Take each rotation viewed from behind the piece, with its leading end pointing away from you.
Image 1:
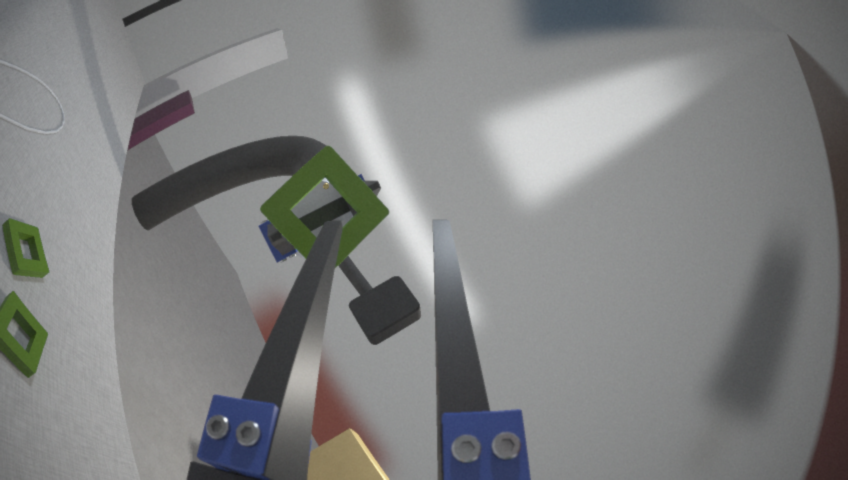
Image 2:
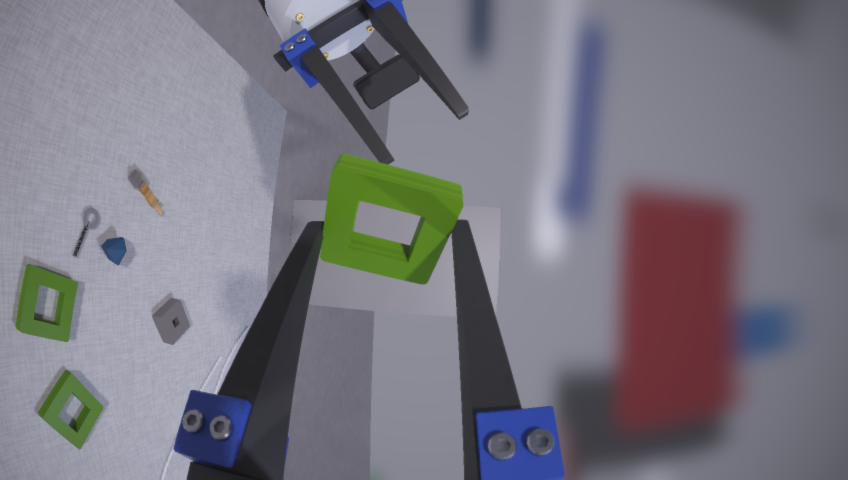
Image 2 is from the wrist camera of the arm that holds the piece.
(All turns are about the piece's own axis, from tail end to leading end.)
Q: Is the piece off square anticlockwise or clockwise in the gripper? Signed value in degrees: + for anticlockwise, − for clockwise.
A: -17
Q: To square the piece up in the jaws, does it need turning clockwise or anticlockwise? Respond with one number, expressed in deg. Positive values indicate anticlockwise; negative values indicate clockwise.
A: +17
